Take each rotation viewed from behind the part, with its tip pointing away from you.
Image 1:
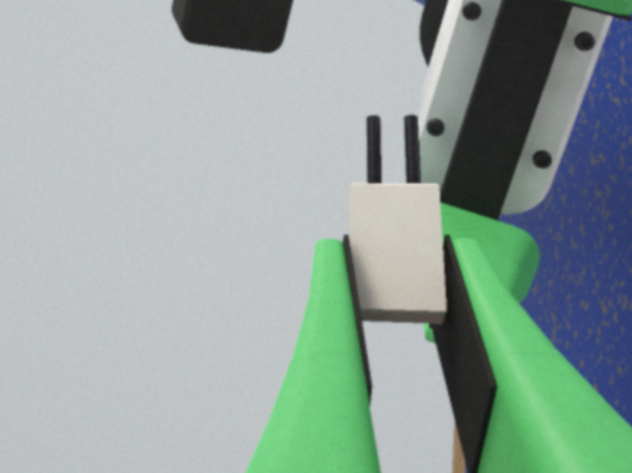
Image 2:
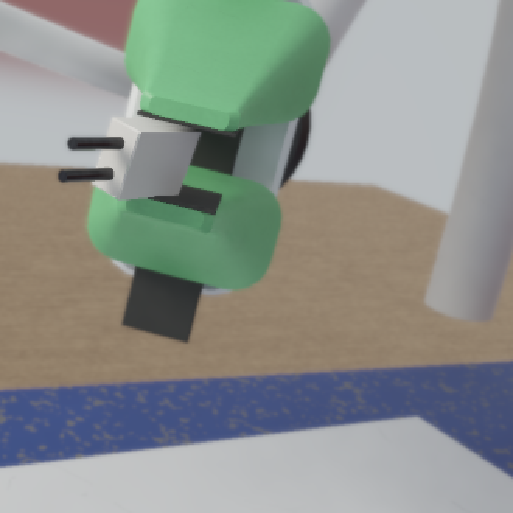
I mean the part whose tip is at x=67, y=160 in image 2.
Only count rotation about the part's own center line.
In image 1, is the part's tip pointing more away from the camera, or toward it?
Away

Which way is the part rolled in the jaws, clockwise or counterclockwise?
Counterclockwise

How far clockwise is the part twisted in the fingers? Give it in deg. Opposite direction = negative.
-9
